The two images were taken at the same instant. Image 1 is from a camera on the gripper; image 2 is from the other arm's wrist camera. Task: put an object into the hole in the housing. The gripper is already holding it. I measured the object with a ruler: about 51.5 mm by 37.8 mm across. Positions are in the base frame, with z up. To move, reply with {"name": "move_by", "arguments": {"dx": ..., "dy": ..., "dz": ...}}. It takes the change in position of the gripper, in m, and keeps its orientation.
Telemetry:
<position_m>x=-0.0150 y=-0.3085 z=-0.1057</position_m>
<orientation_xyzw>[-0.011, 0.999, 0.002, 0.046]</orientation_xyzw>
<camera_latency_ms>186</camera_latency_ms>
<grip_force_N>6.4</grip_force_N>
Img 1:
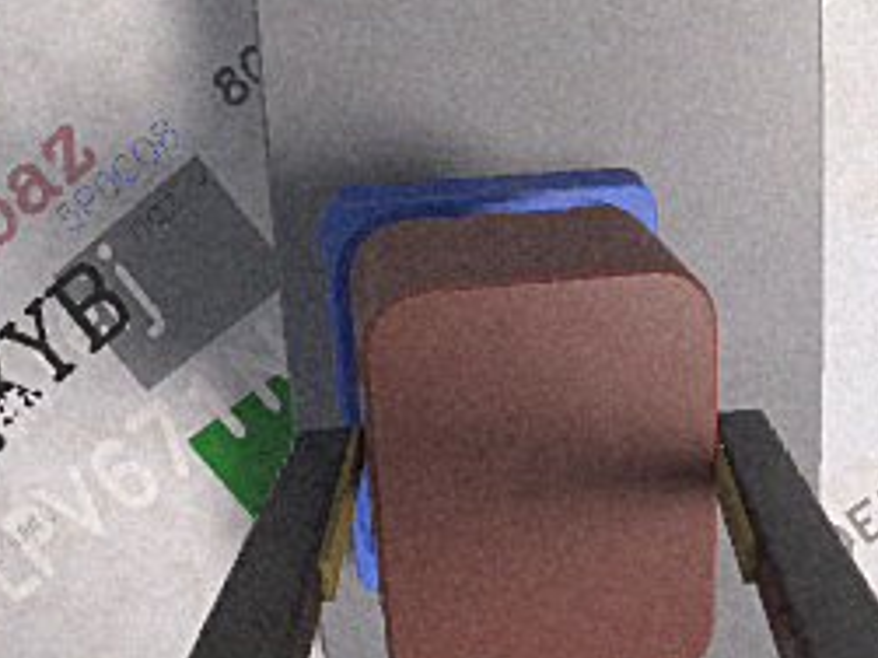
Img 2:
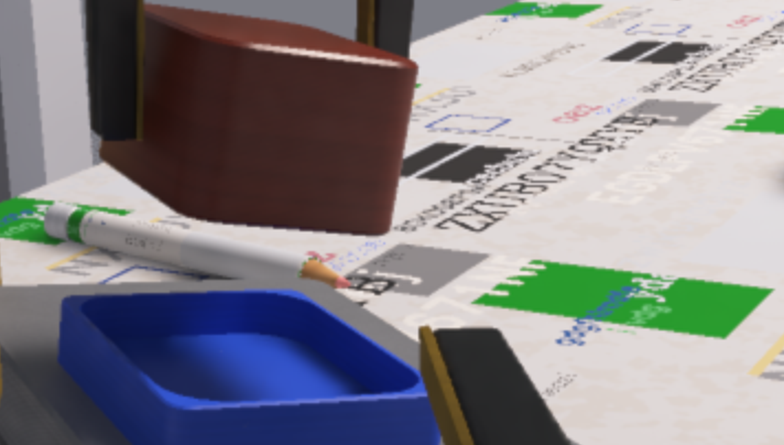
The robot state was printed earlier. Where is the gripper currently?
x=-0.0150 y=-0.3085 z=-0.1057
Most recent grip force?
6.4 N
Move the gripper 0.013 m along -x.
{"name": "move_by", "arguments": {"dx": -0.0130, "dy": 0.0000, "dz": 0.0000}}
